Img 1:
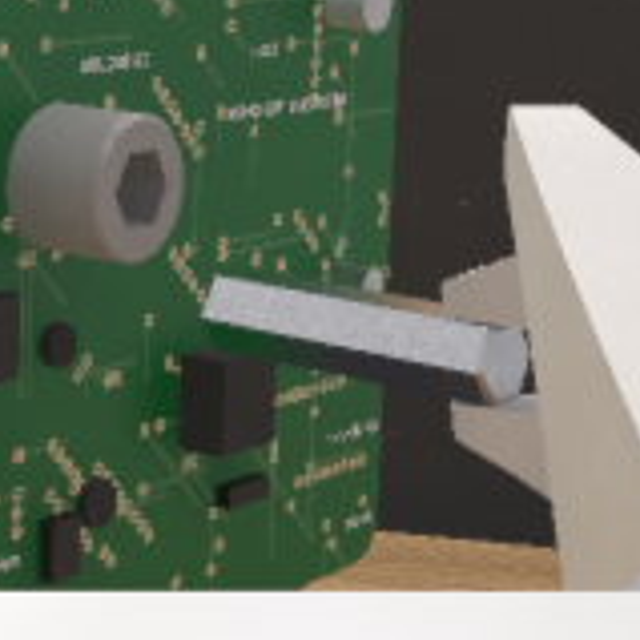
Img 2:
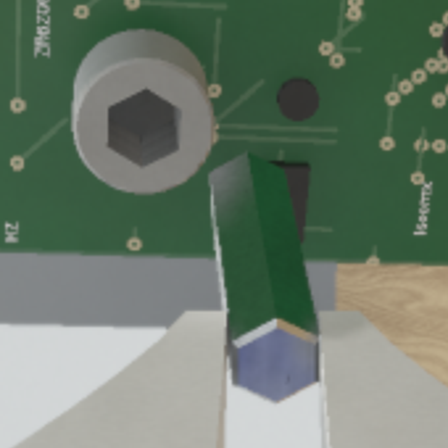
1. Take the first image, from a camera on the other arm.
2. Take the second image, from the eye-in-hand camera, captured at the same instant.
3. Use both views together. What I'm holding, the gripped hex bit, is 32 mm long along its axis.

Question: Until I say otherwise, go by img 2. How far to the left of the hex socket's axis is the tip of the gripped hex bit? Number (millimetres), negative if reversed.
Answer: -9.1
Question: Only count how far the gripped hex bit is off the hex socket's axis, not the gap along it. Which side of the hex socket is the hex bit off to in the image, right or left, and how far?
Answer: Right, 9.1 mm
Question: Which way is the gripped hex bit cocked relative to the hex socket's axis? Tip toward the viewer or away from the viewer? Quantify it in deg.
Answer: 5 degrees toward
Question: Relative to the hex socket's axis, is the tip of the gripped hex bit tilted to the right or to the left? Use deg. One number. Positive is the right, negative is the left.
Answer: 2
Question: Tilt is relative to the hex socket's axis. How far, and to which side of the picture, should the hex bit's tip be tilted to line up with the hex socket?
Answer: 2° to the left
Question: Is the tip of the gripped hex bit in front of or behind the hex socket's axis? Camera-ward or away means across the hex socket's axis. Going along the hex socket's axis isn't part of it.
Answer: behind
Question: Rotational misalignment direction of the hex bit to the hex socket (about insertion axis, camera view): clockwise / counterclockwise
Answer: counterclockwise
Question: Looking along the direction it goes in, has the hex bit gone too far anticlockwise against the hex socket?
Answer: Yes
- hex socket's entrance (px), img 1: [141, 189]
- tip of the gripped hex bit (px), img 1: [226, 307]
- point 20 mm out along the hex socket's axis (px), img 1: [313, 215]
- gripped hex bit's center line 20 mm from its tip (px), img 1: [396, 341]
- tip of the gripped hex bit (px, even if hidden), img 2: [246, 188]
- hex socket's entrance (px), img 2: [144, 128]
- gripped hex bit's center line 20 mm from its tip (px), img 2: [264, 290]
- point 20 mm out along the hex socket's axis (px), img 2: [151, 199]
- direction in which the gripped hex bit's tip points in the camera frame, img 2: [-0.09, -0.54, 0.84]
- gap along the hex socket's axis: 11.7 mm
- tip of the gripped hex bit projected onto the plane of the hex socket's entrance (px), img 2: [236, 147]
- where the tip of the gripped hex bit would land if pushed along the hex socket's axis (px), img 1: [128, 289]
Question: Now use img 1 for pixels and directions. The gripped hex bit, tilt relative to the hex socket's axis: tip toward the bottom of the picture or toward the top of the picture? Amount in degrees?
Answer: 1 degree up
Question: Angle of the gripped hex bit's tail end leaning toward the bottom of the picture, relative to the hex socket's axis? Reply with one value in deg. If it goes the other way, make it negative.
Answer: 1
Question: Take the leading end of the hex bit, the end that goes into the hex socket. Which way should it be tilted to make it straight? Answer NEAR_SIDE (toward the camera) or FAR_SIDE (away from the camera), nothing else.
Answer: NEAR_SIDE
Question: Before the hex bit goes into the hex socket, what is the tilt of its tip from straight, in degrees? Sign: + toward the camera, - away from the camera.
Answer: -5°
